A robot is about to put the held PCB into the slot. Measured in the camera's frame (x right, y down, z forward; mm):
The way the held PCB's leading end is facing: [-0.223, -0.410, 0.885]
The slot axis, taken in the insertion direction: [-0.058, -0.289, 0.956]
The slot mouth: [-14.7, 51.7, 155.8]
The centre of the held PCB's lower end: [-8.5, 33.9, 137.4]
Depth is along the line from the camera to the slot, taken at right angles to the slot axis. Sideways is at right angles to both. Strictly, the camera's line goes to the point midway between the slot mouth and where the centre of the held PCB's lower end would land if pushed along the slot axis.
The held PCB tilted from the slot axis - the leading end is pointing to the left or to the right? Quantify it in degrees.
Left, 10°
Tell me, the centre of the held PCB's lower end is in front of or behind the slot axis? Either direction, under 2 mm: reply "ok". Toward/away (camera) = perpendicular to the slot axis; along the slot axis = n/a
In front
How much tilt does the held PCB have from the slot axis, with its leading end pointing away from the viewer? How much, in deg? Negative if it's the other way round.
-7
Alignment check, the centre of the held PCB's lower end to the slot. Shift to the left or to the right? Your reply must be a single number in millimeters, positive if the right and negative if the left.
-4.3
